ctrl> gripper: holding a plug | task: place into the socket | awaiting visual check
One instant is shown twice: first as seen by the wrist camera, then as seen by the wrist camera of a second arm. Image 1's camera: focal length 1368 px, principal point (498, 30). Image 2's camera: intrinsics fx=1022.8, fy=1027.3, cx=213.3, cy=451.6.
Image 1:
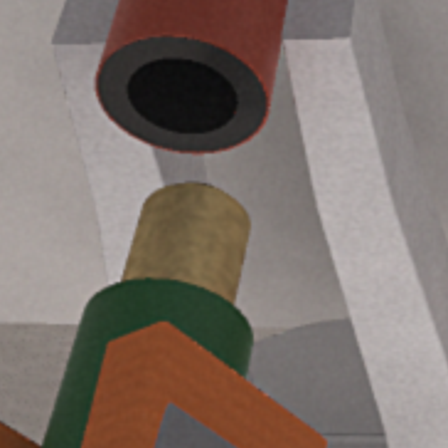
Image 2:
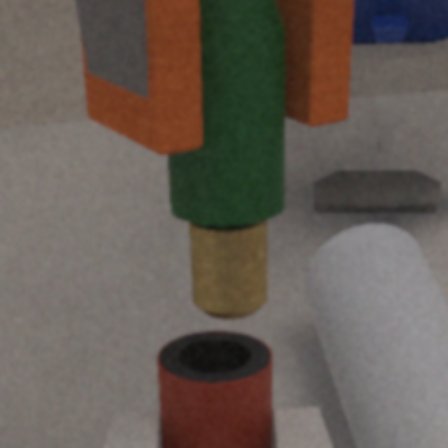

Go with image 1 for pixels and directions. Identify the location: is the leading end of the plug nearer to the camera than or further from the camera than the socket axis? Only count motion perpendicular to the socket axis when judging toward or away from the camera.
further
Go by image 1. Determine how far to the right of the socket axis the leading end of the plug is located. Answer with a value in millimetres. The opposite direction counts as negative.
4
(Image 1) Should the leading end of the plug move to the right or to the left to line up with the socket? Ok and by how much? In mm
4 mm left
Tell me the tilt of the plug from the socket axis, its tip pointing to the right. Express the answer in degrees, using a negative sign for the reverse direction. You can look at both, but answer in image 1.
2
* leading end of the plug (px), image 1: (199, 207)
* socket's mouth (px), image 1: (182, 96)
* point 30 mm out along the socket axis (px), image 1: (116, 367)
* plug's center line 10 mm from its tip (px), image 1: (177, 293)
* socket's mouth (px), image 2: (214, 356)
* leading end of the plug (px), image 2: (230, 309)
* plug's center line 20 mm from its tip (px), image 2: (226, 160)
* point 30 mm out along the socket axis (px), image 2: (210, 147)
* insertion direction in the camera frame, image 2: [0.02, 0.84, 0.54]
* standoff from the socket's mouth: 10 mm
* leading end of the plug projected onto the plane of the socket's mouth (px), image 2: (231, 372)
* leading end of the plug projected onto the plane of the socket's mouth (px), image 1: (215, 131)
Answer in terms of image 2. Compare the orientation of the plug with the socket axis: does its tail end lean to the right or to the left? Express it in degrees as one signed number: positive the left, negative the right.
1
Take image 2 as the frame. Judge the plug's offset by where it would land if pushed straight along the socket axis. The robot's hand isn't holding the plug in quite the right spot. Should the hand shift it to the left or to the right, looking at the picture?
It should shift it to the left.
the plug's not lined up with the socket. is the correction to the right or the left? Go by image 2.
to the left
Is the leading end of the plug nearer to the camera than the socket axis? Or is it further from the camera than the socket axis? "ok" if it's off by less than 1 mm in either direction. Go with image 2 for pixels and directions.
nearer
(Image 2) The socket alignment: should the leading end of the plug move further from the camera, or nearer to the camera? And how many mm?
5 mm further
